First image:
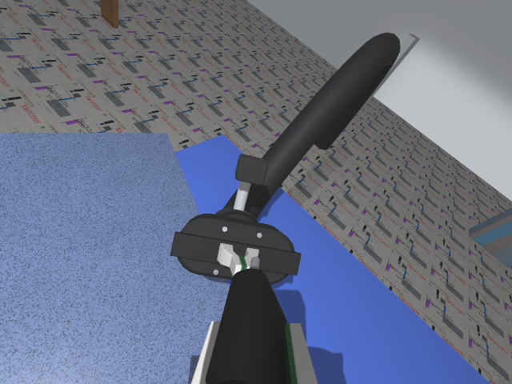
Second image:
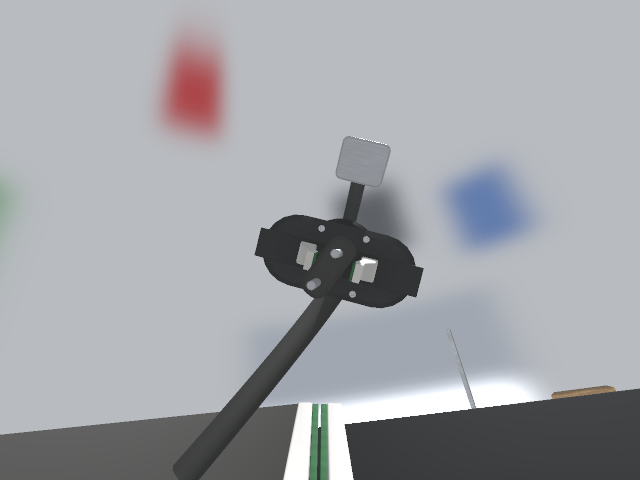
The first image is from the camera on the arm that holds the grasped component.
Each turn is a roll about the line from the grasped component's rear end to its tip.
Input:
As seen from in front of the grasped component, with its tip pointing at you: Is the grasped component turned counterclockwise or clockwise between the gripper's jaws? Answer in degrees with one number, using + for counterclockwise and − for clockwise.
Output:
-23

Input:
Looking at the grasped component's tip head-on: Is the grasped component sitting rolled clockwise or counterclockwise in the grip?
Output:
clockwise

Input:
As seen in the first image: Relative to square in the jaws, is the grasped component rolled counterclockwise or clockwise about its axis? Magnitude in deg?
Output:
counterclockwise, 23°

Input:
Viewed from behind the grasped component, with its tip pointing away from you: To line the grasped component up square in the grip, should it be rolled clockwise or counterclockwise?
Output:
clockwise
